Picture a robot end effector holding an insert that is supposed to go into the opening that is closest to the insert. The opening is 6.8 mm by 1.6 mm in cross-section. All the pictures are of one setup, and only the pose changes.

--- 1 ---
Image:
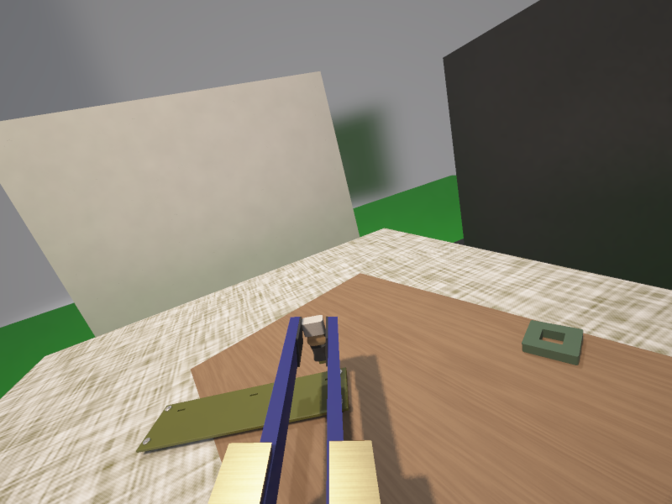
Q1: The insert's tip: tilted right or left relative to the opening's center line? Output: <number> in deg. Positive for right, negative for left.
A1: -3
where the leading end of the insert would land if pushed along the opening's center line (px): (329, 380)

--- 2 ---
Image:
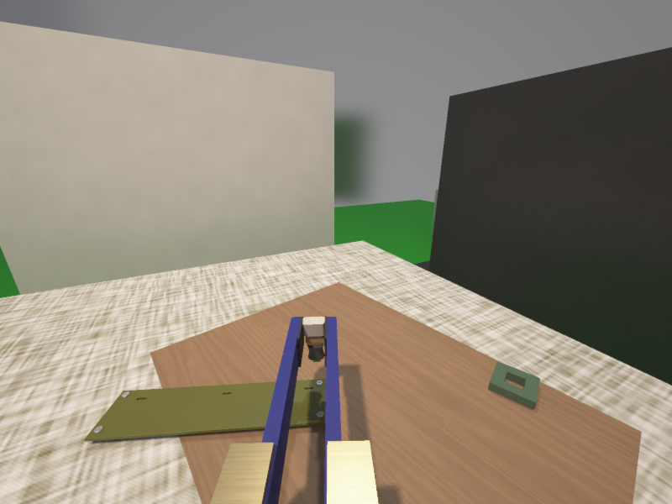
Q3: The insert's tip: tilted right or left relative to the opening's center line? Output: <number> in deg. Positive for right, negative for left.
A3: 2
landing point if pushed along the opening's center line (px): (317, 384)

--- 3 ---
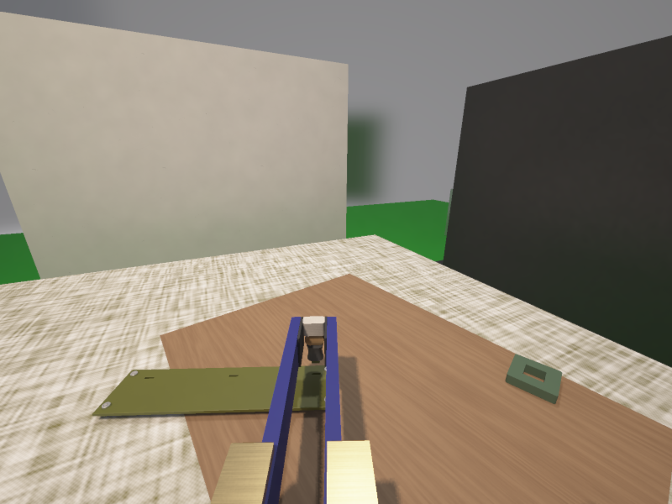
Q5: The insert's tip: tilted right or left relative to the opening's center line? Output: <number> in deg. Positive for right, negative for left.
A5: 1
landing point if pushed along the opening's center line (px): (316, 370)

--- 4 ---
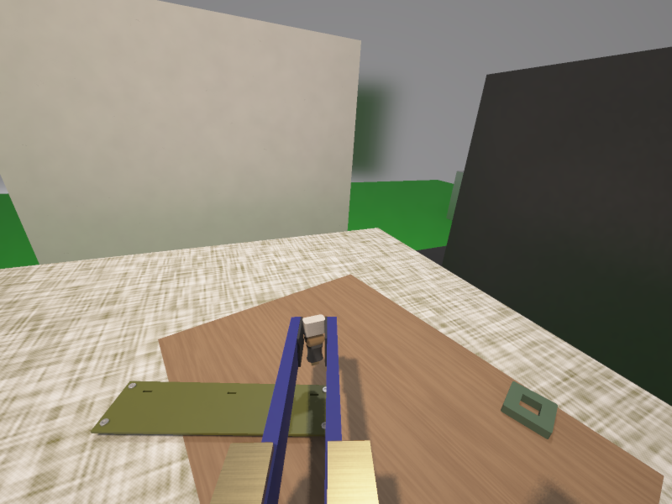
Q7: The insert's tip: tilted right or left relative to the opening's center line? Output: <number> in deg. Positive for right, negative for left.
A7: 3
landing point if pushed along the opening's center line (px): (314, 385)

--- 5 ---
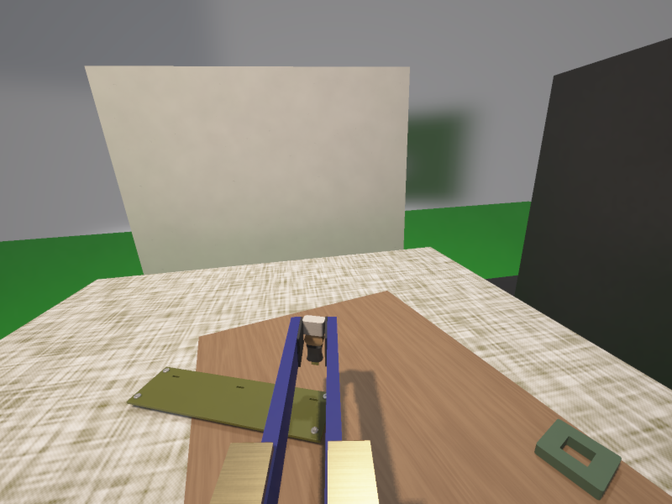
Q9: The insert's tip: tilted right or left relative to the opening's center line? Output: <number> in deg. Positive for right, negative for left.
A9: -2
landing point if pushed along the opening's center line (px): (317, 389)

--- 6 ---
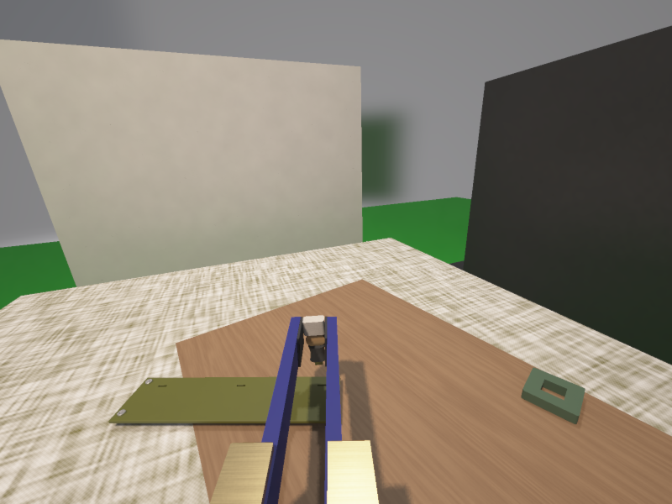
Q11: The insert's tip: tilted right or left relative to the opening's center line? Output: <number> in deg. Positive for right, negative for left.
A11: 3
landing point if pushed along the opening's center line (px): (320, 380)
